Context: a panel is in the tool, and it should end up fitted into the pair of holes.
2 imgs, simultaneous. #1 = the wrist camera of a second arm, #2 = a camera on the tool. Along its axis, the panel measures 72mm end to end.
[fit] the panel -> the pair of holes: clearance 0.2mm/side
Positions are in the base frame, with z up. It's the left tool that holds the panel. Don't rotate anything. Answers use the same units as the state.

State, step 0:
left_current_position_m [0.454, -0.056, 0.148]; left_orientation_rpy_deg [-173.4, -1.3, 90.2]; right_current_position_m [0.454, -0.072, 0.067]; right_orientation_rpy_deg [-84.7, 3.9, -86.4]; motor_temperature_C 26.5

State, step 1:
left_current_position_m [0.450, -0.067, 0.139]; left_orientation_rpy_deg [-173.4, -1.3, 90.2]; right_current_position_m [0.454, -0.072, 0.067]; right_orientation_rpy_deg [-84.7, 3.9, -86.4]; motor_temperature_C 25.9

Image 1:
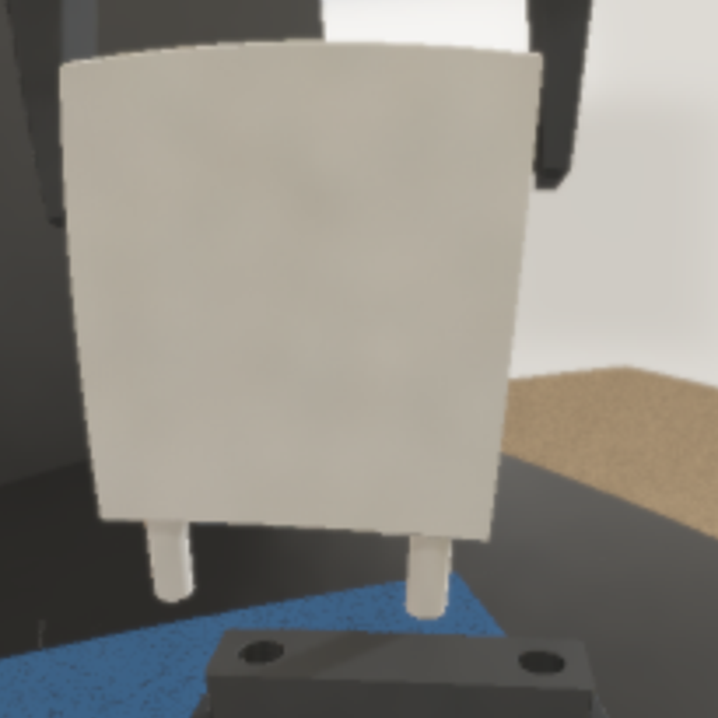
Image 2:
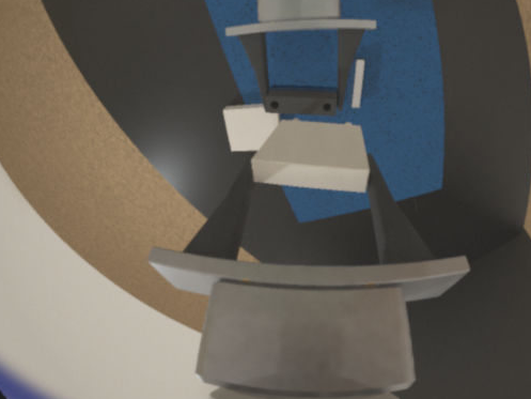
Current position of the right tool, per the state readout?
[0.454, -0.072, 0.067]

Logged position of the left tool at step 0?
[0.454, -0.056, 0.148]

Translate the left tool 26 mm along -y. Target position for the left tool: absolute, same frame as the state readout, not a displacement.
[0.450, -0.093, 0.139]
